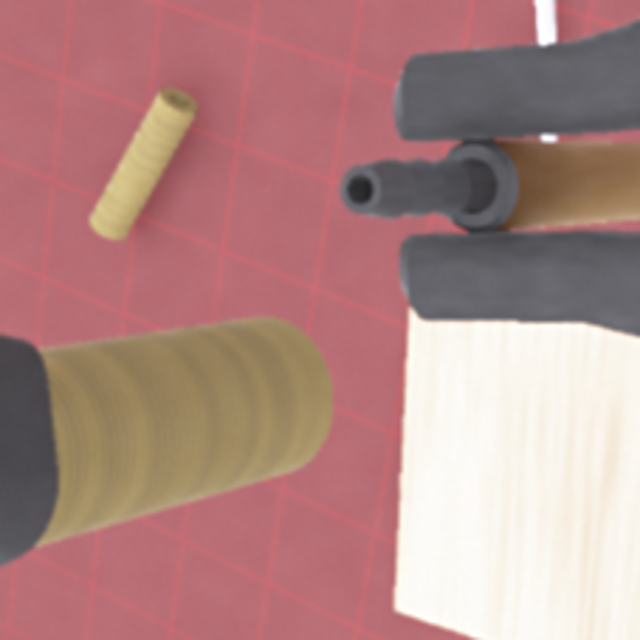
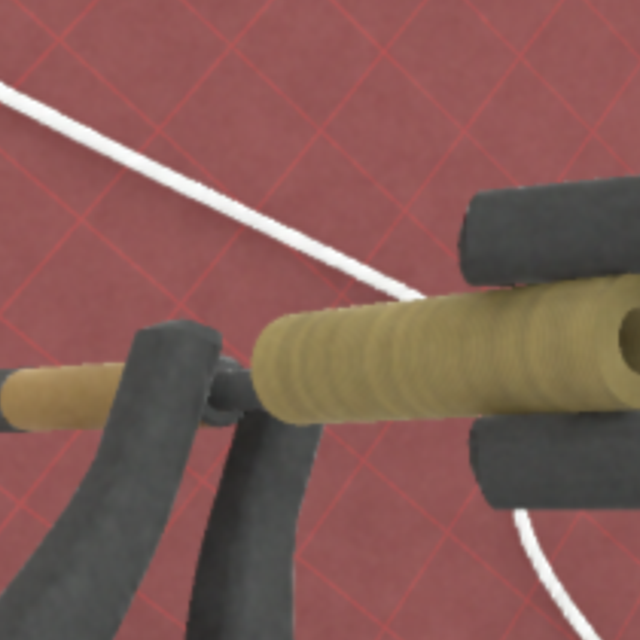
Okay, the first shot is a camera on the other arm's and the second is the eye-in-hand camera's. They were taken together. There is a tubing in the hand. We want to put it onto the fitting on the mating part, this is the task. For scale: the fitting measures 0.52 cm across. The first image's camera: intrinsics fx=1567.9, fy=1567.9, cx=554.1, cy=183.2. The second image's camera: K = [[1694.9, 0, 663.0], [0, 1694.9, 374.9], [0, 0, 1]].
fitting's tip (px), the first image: [360, 189]
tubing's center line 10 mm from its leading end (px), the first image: [174, 415]
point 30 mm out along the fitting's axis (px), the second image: [487, 379]
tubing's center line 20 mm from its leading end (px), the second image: [424, 358]
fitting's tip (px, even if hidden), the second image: [314, 387]
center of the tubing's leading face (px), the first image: [270, 394]
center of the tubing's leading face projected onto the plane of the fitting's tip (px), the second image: [199, 374]
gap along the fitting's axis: 18 mm
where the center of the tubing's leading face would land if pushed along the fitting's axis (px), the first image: [406, 364]
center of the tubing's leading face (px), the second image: [297, 369]
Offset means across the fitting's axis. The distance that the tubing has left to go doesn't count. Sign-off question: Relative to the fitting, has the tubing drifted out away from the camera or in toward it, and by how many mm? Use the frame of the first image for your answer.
In toward the camera, 2 mm
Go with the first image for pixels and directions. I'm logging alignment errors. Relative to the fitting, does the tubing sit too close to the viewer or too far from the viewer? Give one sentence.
It sits too close to the viewer.
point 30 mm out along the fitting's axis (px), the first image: [101, 198]
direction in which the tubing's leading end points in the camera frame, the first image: [0.46, -0.02, 0.89]
